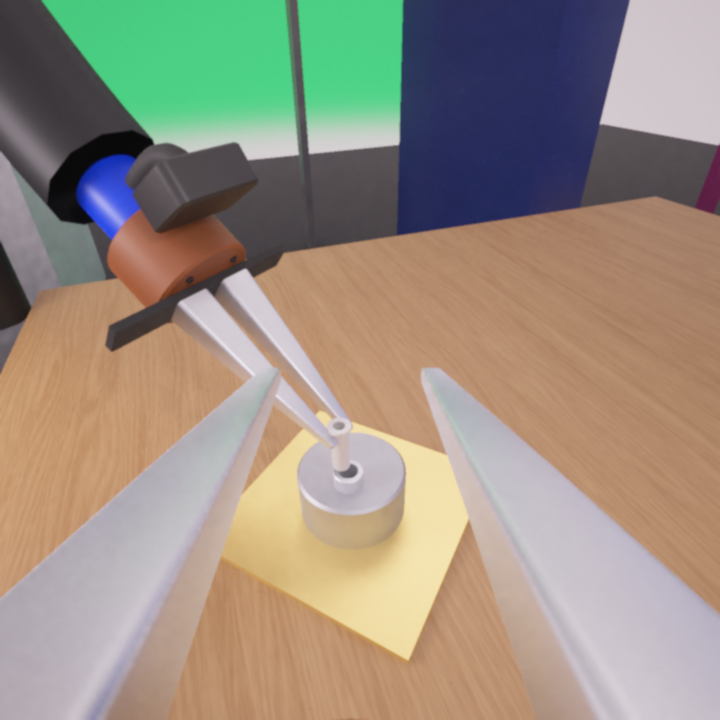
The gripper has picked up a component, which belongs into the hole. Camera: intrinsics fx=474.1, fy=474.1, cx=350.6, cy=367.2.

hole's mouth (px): [348, 470]
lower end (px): [341, 464]
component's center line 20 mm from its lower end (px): [340, 442]
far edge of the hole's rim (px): [347, 463]
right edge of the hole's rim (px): [358, 470]
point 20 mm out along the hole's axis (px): [347, 448]
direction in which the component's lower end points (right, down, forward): [0.03, 0.82, 0.57]
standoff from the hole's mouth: 0.0025 m
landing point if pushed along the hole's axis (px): [341, 467]
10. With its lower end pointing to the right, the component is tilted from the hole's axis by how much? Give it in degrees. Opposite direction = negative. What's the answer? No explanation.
0.0
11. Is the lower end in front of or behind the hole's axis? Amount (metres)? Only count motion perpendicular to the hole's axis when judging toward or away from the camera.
0.0031 m behind
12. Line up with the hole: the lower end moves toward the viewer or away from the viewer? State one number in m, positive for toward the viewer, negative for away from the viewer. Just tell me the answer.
+0.0031
